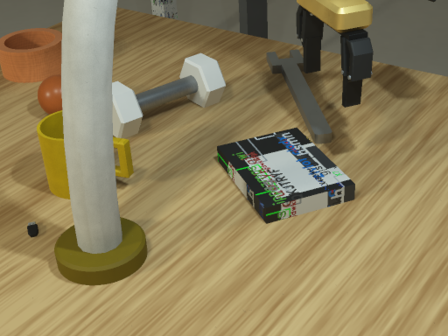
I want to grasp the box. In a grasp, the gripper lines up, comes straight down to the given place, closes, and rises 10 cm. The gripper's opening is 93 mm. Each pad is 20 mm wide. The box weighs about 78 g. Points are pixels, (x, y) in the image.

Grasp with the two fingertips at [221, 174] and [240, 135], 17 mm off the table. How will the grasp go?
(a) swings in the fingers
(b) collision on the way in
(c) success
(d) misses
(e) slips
e
